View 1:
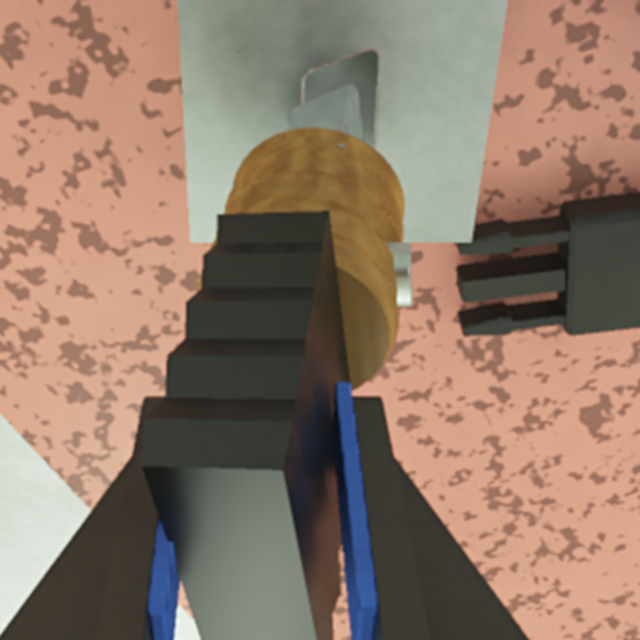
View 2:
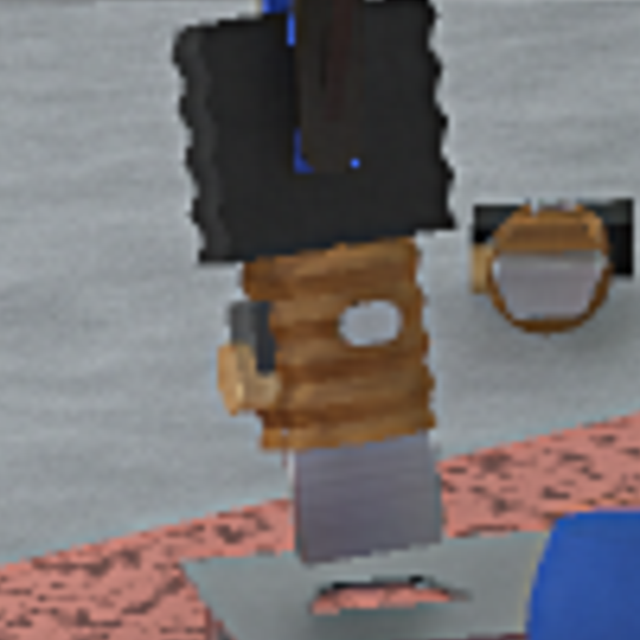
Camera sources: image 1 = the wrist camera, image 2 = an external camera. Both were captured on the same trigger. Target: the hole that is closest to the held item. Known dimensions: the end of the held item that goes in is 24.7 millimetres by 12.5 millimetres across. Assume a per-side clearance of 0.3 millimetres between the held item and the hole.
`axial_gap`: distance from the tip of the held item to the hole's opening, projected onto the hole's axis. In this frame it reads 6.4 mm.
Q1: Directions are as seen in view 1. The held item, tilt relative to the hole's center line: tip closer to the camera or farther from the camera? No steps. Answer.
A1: closer
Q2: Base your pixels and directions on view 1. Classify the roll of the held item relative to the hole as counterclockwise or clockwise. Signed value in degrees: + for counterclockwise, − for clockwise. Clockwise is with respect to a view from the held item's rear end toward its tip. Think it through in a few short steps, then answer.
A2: Across its tip, its midline runs from (295, 148) to (361, 145)
Matched to the hole, that would run from (295, 144) to (361, 149)
So it's rolled about 8° counterclockwise
Answer: 8
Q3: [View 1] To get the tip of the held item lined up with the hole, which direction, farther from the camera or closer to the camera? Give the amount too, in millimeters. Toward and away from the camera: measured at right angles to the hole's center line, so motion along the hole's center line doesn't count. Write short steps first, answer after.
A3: View 1: tip at (328, 146), hole at (339, 117)
View 2: tip at (361, 551), hole at (381, 592)
Let g be the gap along the axis, d the offset away from view 1's camera, and s the offset to the right in view 1
s ≈ -2.8 mm
In view 1 it looks 4.6 mm out along the axis: 0.43 g + 0.9 d + 0.02 s = 4.6
In view 2 it looks 6.6 mm out along the axis: 0.96 g - 0.12 d - 0.26 s = 6.6
Solving: g = 6.4 mm, d = 2.1 mm
Answer: closer, 2.1 mm
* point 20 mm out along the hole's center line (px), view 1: (348, 169)
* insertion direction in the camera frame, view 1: [0.00, -0.53, 0.85]
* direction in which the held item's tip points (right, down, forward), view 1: [0.16, -0.58, 0.80]
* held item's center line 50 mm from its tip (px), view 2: (325, 239)
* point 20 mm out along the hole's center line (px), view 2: (380, 471)
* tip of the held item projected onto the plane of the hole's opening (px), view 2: (361, 590)
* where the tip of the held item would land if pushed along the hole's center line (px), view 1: (326, 130)
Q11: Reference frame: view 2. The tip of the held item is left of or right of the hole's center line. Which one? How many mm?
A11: left, 3.1 mm
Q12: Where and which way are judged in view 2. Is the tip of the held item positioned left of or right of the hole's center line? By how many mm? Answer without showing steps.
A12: left, 3.1 mm
